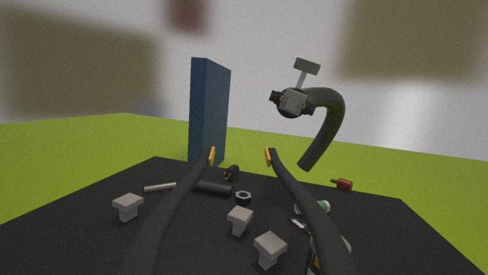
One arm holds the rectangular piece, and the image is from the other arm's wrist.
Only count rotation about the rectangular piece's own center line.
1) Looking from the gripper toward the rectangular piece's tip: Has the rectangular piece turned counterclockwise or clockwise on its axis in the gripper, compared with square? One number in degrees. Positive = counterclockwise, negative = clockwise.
+2
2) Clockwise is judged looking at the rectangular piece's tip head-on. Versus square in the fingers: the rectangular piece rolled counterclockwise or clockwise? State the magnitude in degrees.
2 degrees clockwise
